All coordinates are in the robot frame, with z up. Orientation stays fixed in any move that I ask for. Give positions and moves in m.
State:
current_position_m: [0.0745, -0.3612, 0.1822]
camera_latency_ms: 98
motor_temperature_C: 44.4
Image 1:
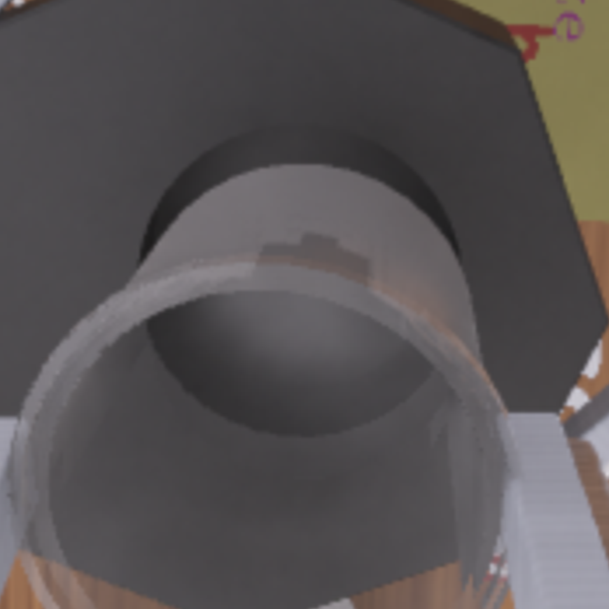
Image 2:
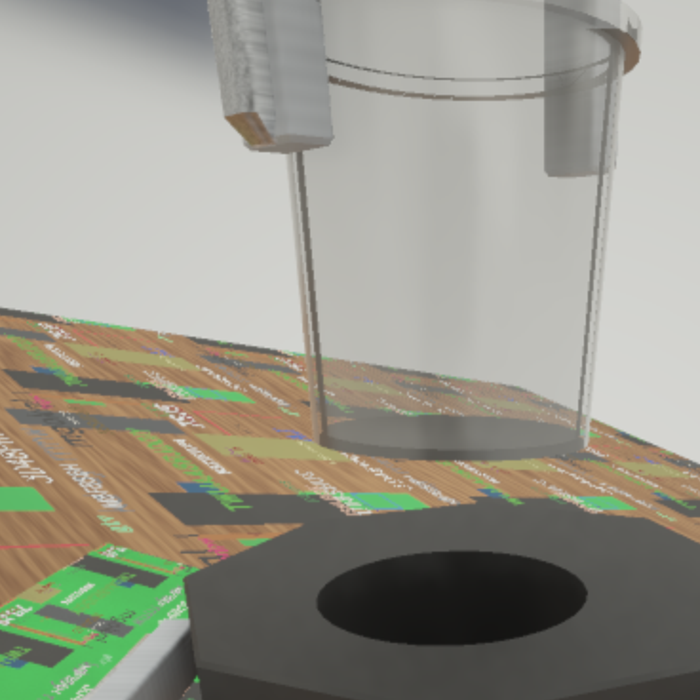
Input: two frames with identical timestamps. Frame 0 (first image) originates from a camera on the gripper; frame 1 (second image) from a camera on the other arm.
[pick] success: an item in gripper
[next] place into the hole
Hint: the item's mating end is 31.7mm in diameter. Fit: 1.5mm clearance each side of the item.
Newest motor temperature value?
44.4 C
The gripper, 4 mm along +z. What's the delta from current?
[0.0000, 0.0000, 0.0040]
